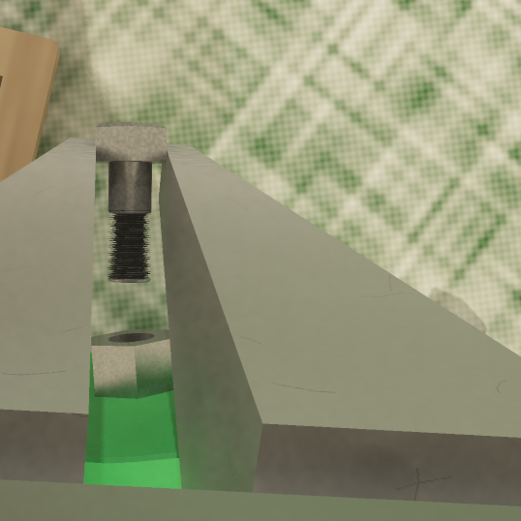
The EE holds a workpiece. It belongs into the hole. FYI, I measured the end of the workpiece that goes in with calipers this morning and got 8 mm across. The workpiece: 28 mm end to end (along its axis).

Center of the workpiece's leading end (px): (129, 281)
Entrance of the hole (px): (131, 337)
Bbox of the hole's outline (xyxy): [108, 332, 154, 342]
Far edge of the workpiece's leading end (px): (128, 279)
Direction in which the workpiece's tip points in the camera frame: [-0.01, 1.00, -0.05]
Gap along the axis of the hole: 9.9 mm
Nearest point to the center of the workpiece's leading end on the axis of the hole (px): (126, 281)
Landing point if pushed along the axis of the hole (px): (133, 336)

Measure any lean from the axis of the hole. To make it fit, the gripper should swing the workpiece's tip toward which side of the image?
Right

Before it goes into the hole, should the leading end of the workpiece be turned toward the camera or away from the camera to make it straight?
away

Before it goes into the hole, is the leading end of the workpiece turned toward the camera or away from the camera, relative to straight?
toward
